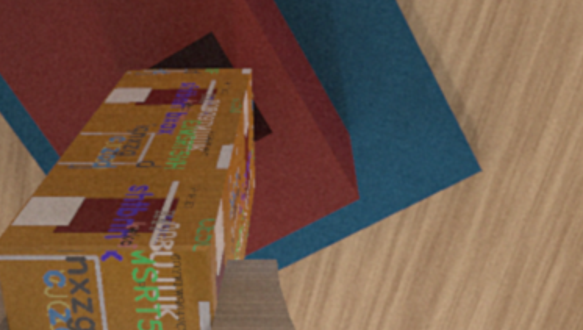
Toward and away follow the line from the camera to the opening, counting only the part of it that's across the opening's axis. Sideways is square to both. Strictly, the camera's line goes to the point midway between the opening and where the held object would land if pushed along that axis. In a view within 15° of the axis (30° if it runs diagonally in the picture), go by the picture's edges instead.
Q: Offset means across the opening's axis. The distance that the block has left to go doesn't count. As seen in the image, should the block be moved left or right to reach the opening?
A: Left

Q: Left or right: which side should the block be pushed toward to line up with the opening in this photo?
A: left

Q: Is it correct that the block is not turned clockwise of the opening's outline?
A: No
